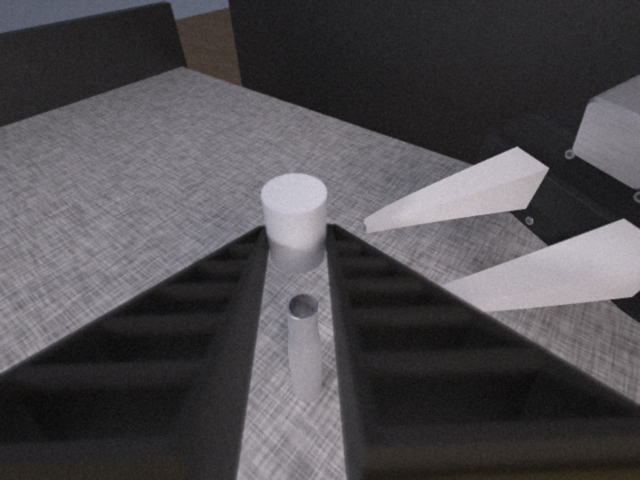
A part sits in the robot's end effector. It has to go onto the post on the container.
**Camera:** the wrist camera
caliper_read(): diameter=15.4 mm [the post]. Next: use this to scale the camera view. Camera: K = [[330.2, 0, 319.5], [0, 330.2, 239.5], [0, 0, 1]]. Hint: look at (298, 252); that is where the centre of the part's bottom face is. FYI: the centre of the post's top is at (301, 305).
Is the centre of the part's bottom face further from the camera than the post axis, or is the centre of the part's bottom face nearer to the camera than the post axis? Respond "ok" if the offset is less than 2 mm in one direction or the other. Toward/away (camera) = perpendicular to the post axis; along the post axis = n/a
nearer
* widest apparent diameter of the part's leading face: 55 px
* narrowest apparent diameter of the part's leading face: 40 px
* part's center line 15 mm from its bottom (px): (296, 221)
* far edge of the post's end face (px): (301, 291)
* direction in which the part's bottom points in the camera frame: [0.00, 0.70, 0.72]
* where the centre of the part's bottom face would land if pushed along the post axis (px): (302, 321)
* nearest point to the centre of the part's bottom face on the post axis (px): (297, 235)
